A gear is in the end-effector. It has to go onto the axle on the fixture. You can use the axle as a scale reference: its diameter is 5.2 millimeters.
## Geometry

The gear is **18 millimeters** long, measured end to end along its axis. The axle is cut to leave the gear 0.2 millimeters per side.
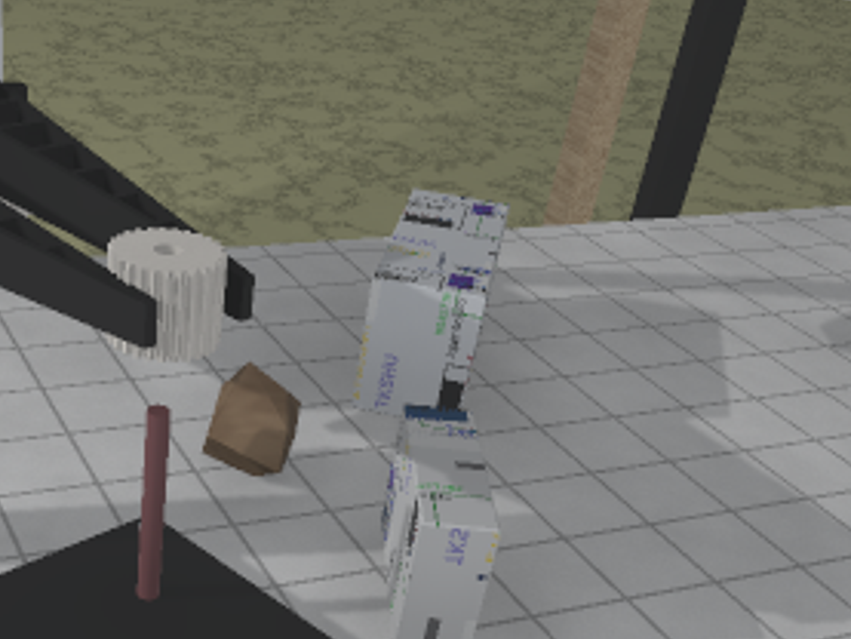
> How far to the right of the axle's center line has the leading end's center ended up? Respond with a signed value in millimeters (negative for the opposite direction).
-0.1
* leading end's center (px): [162, 337]
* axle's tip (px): [158, 410]
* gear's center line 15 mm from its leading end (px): [167, 264]
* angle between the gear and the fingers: 90 degrees
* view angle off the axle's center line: 62 degrees
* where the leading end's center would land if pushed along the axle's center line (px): [158, 410]
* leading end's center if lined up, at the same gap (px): [163, 337]
